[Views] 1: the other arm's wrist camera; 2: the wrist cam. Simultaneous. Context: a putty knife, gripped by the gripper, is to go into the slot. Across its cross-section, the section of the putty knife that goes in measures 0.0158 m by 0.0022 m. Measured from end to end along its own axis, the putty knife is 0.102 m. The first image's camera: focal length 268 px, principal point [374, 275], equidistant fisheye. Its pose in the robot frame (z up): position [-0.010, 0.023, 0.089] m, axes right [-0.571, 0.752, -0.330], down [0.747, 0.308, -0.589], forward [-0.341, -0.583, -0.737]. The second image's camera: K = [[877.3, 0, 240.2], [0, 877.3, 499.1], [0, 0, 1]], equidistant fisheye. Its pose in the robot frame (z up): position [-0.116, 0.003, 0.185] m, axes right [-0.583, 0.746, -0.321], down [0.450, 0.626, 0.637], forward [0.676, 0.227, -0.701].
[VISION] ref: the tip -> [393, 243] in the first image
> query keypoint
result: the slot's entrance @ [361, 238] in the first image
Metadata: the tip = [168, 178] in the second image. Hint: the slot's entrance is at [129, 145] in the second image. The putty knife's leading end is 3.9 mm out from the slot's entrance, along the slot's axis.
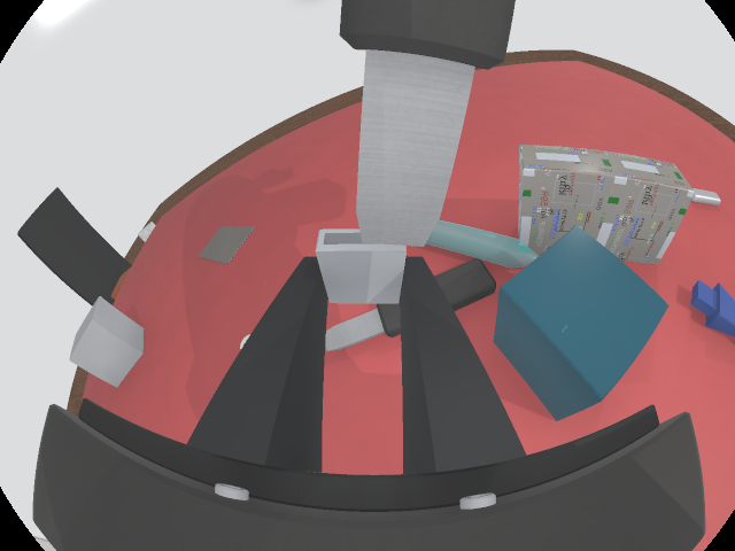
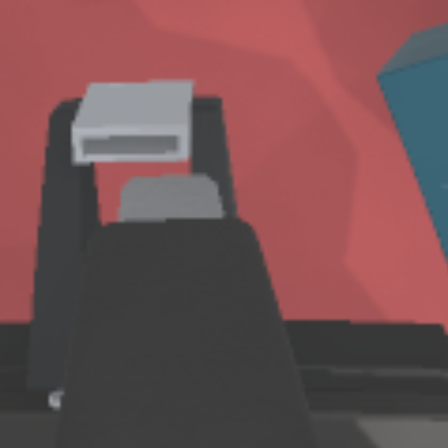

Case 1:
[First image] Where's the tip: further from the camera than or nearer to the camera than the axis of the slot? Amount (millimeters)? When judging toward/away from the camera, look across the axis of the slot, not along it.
nearer, 4.9 mm
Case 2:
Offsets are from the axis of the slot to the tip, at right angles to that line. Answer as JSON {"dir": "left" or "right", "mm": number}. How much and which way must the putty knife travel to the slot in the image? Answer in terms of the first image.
{"dir": "left", "mm": 7.0}
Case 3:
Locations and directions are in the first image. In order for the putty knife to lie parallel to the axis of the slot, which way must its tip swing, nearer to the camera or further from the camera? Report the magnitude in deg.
further, 9°
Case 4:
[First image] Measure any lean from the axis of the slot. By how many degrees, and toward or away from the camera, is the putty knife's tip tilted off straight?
9 degrees, toward the camera.
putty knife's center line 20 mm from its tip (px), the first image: [407, 151]
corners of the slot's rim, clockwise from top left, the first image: [325, 233], [398, 232], [398, 244], [323, 244]
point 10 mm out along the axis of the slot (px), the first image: [359, 205]
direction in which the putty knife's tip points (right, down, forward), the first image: [-0.08, 0.69, 0.72]
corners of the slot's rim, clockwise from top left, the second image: [80, 137], [178, 135], [178, 153], [82, 155]
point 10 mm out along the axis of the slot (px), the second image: [124, 168]
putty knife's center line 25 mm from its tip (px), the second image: [171, 225]
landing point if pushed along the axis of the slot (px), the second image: [170, 169]
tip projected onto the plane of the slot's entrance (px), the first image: [392, 255]
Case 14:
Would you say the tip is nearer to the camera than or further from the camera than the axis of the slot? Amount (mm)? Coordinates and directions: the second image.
further, 3.4 mm
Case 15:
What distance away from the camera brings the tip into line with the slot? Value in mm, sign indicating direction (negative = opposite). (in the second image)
-3.4
